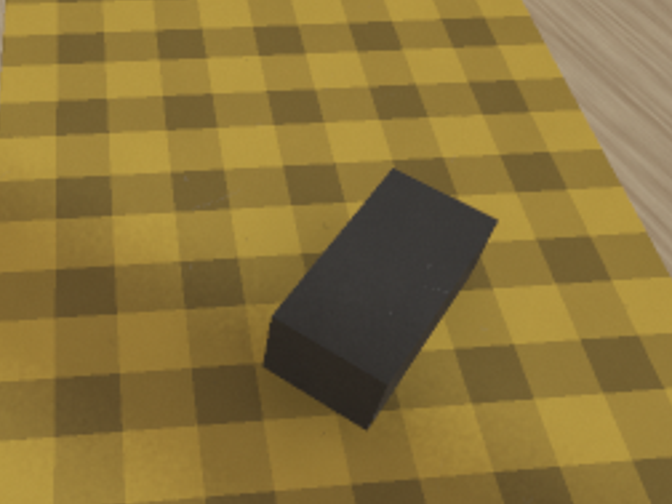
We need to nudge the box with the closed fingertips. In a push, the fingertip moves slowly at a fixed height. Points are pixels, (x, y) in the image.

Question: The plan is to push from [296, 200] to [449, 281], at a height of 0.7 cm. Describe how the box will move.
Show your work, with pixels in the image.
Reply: In the image, it goes mostly right.
The center of mass is at [380, 293]. Projected to the push's height, it's at [375, 305].
The push's line passes above the center of mass.
Pushing right, above the center of mass, turns it clockwise.
Answer: It slides, and turns clockwise by about 50° (seen from above).
